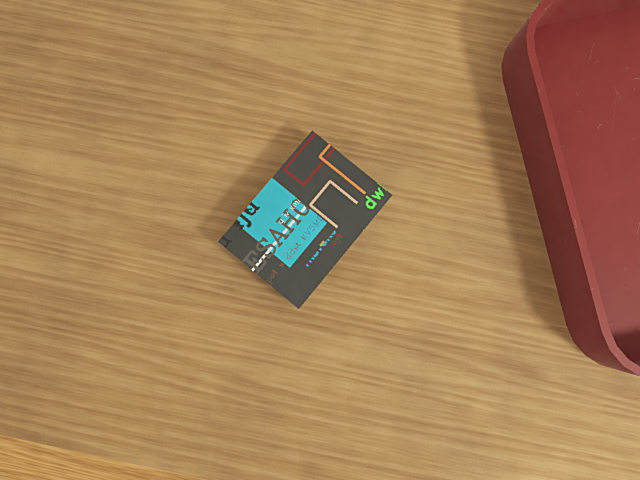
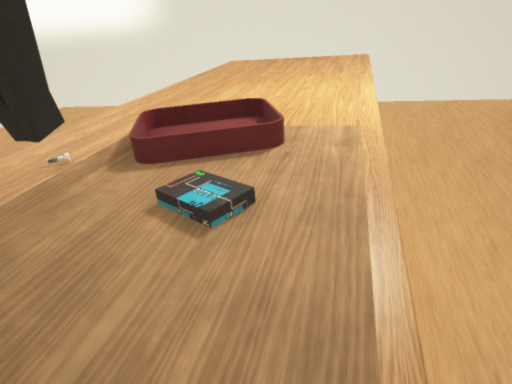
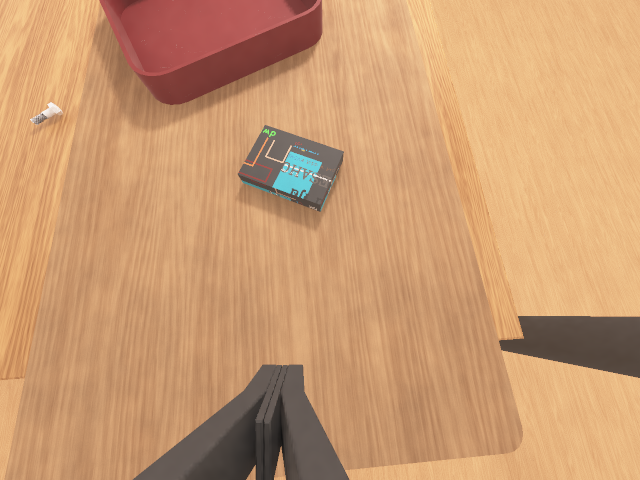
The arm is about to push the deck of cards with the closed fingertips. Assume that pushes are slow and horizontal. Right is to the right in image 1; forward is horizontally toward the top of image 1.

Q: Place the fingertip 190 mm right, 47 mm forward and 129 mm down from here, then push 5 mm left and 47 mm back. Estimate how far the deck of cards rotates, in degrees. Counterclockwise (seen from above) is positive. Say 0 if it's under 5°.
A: 0
